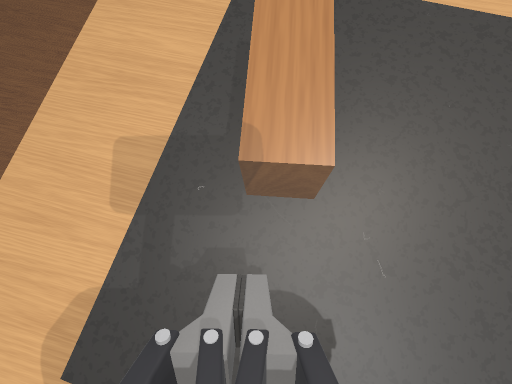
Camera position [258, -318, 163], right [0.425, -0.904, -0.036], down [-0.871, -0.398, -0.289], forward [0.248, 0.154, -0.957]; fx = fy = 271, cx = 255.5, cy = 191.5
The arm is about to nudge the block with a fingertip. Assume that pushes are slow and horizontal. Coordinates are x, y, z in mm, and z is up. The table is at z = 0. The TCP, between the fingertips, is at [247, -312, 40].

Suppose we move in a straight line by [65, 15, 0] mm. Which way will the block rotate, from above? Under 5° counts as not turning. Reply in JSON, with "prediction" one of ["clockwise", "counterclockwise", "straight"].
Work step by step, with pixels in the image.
The push goes from [242, 292] to [273, 152].
In the image, it goes mostly up.
The center of mass is at [286, 104]. Projected to the push's height, it's at [288, 90].
The push's line passes through the center of mass.
Pushing up, through the center of mass, slides it with almost no turn.
Answer: {"prediction": "straight"}
